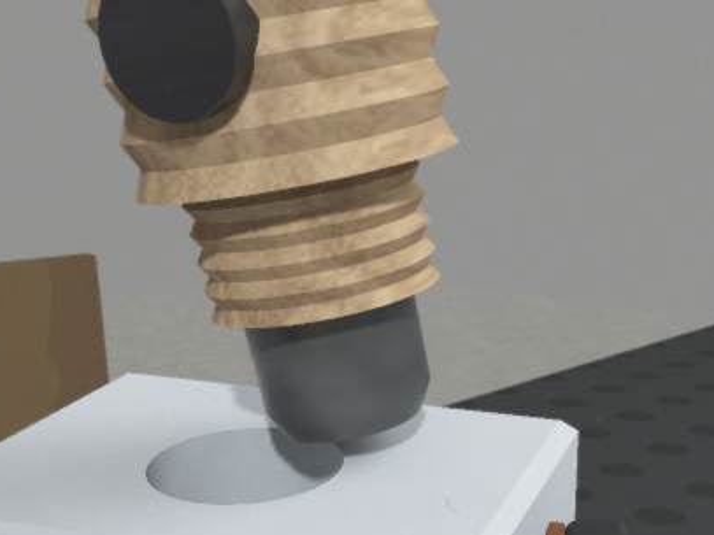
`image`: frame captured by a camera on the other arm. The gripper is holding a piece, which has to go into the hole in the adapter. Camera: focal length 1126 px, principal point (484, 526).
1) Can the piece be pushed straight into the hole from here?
Not yet. Tilt the piece's tail end 9 degrees right and 4 degrees to the near side, pivoting on its tip. Move the piece 11.2 mm left and 3.5 mm to the near side. Then push it straight in.
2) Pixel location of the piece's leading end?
(353, 417)
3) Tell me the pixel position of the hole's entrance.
(246, 463)
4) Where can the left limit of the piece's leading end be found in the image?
(284, 431)
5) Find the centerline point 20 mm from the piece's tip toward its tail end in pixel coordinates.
(310, 223)
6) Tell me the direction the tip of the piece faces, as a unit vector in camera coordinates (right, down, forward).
[0.16, 0.90, 0.40]
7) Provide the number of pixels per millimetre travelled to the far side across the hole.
3.8
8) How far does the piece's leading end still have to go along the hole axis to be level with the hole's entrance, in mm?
3.0 mm
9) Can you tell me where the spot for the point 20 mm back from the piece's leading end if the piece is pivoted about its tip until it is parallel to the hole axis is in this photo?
(342, 221)
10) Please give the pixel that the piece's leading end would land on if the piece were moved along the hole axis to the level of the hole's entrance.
(354, 443)
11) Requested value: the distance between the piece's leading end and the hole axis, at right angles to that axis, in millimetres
11.7
